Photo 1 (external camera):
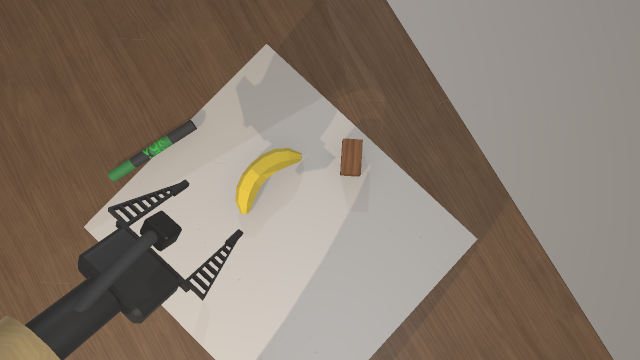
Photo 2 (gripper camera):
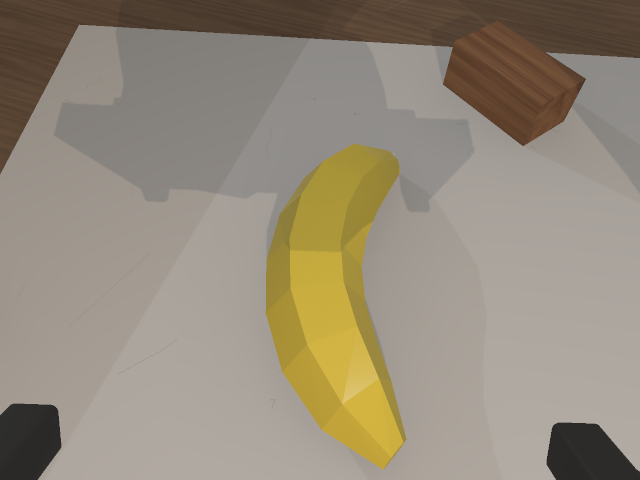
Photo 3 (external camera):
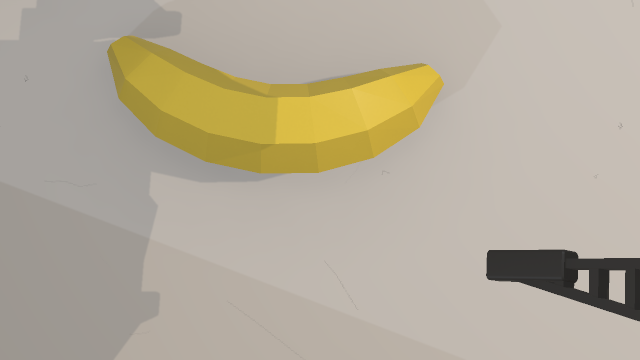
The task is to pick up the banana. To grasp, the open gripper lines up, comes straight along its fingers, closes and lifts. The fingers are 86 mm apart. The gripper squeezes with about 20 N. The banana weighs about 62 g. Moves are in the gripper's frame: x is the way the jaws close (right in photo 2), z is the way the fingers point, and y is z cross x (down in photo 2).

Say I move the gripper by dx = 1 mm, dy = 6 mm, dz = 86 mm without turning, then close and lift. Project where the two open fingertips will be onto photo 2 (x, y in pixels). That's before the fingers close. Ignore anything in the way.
[185, 290] and [443, 299]

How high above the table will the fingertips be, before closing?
11 mm

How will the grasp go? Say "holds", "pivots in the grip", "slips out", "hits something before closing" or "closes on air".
holds

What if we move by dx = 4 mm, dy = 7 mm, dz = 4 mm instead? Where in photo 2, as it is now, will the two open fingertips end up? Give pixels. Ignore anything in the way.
[98, 445] and [556, 460]

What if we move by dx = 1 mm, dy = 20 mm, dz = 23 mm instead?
[117, 445] and [496, 458]
